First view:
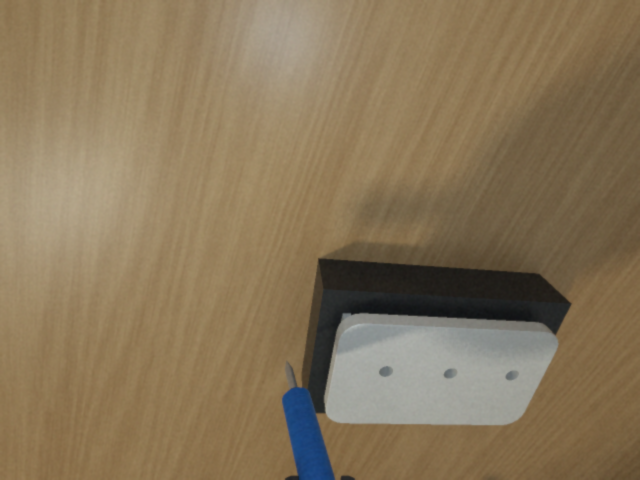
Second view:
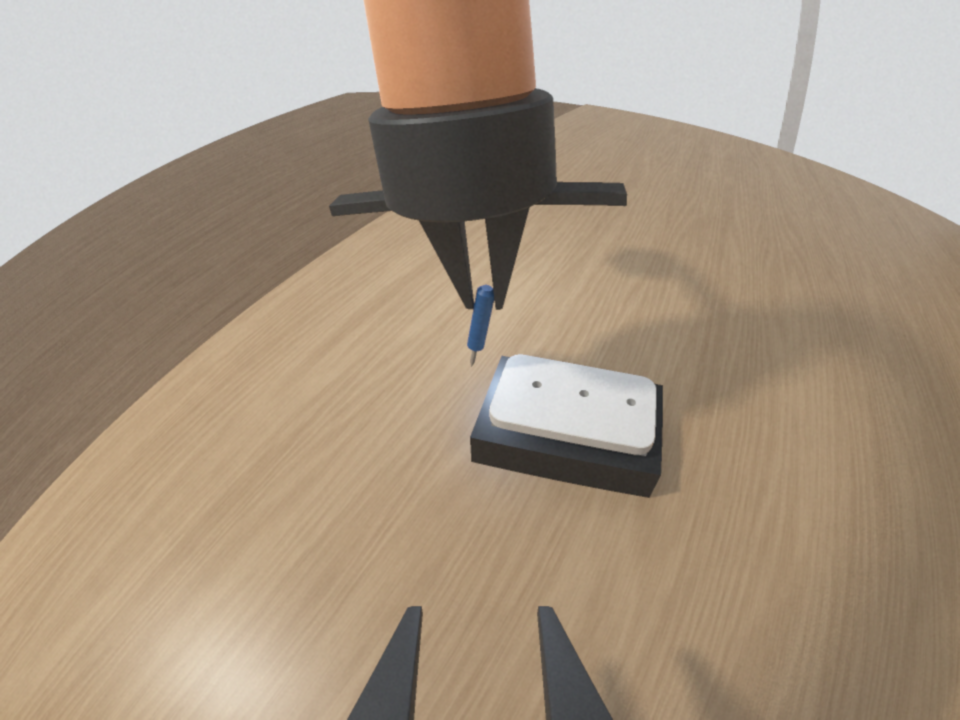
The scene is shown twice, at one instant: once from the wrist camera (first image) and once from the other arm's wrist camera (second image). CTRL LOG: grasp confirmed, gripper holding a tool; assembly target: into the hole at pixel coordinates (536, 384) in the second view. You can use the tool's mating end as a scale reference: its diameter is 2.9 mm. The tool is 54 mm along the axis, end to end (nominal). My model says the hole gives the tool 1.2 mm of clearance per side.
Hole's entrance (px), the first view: (386,371)
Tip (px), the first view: (286,360)
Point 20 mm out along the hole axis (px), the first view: (400,417)
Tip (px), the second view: (471,366)
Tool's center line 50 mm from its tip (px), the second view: (485,293)
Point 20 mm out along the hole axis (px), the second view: (539,356)
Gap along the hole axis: 0.2 mm
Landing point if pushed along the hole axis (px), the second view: (471,367)
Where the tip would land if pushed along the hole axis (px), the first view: (286,360)
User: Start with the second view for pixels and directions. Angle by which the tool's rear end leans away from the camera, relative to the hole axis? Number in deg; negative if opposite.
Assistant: -2
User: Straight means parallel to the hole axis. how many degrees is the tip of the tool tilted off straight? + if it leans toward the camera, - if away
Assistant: -2°
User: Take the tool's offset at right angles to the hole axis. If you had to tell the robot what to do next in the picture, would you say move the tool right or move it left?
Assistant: I'd say move it right.
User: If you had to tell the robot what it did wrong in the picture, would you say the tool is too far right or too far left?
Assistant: I'd say it's too far left.
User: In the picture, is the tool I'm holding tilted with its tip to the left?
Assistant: Yes
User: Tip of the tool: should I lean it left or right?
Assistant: Right.
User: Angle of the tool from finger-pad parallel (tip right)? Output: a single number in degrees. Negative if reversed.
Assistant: -15
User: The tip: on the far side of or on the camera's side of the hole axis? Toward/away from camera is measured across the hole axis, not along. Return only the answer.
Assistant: Far side
